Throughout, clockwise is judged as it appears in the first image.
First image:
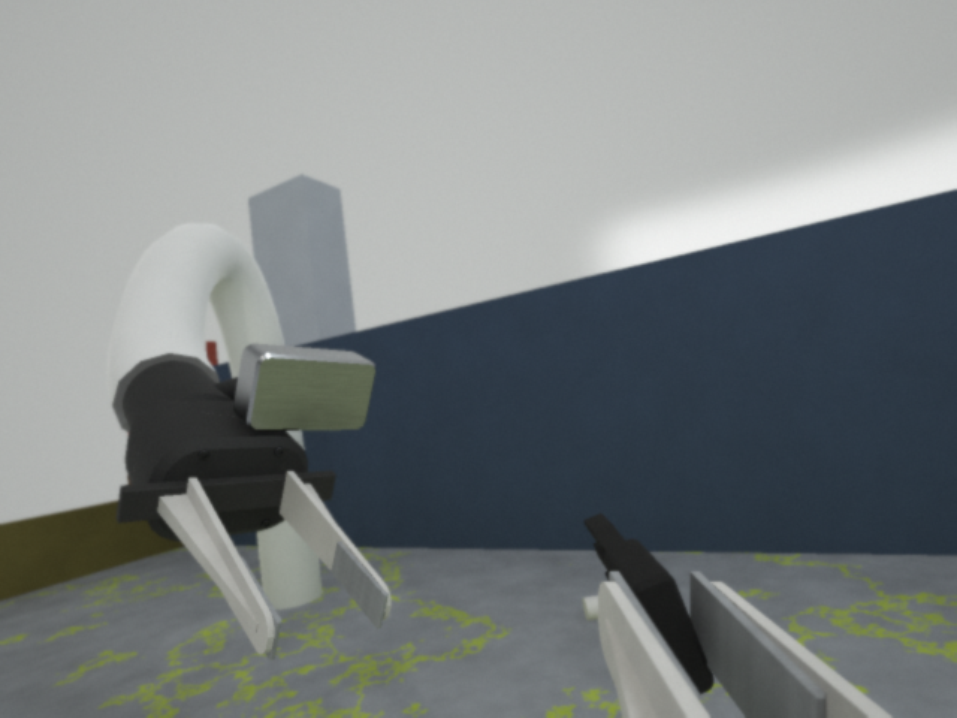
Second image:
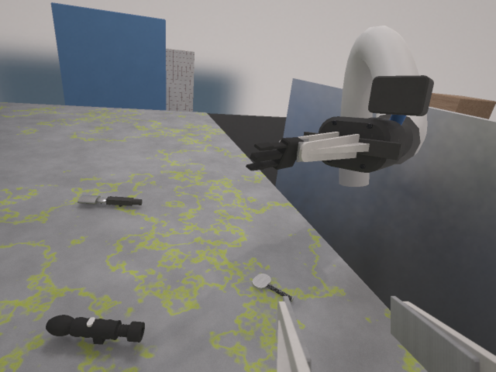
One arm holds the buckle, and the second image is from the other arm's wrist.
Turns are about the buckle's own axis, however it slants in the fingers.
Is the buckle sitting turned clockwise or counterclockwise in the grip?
counterclockwise

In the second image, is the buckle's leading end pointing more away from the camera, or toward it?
toward

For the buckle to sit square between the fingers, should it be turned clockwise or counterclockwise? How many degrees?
22° clockwise
